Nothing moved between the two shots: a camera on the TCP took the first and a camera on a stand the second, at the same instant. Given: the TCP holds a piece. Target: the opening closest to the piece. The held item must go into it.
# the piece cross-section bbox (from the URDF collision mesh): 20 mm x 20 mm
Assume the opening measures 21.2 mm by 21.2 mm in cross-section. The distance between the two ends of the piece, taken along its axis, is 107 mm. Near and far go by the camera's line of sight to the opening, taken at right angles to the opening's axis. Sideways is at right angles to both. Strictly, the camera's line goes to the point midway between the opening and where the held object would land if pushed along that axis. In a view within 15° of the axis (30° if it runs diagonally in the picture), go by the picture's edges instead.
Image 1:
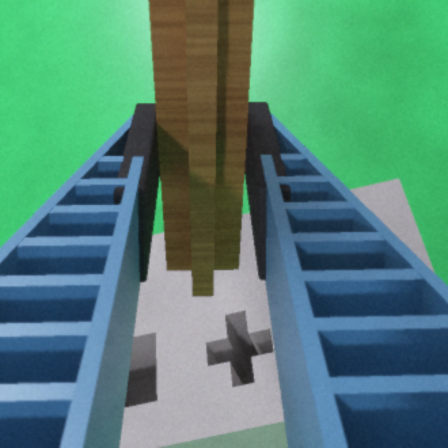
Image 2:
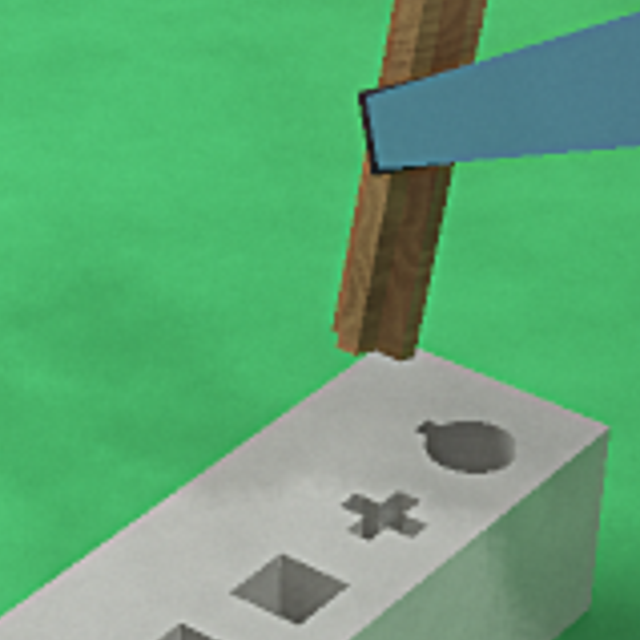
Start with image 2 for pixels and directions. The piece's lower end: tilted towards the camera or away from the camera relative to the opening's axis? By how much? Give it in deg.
12° towards
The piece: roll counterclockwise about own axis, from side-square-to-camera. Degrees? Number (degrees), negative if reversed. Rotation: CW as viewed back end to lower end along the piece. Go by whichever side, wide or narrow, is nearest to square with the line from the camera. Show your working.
Across its lower end, its midline runs from (339, 329) to (407, 359)
Square to the camera, that would run from (329, 336) to (416, 352)
So it's rolled about 35° clockwise
Answer: -35
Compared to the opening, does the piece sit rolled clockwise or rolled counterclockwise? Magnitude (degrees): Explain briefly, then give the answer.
Across its lower end, its midline runs from (339, 329) to (407, 359)
Matched to the opening, that would run from (337, 330) to (409, 359)
So it's rolled about 4° clockwise
Answer: 4° clockwise
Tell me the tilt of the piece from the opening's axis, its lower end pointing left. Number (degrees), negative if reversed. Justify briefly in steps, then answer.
Lower end at (373, 344)
50 mm back along its center line: (414, 130)
If it were straight, that would be at (382, 145)
The difference has a component of 31.2 px right
At about 4.59 px/mm, that's 31.2 / 4.59 = 6.8 mm
Its back end leans asin(6.8 / 50) = 8° that way, so its lower end points left
Answer: 8
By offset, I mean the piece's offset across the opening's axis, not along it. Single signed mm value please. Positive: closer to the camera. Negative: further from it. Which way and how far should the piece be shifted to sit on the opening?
3.2
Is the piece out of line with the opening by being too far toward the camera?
No
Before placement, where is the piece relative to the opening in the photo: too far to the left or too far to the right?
It's too far to the left.
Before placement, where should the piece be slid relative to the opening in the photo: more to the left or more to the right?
It should be slid more to the right.
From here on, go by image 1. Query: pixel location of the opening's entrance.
(239, 347)
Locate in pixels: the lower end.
(202, 260)
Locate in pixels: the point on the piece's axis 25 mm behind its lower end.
(202, 208)
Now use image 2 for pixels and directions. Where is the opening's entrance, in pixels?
(383, 515)
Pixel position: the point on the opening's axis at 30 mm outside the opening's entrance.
(389, 407)
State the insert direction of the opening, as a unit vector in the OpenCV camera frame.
[-0.01, 0.77, 0.63]
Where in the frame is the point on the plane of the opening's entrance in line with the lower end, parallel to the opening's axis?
(365, 506)
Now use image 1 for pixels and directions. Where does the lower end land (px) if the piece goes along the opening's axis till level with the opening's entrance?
(237, 328)
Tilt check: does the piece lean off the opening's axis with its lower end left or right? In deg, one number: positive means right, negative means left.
-13
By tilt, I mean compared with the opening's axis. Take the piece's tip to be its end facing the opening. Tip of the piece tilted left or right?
Left
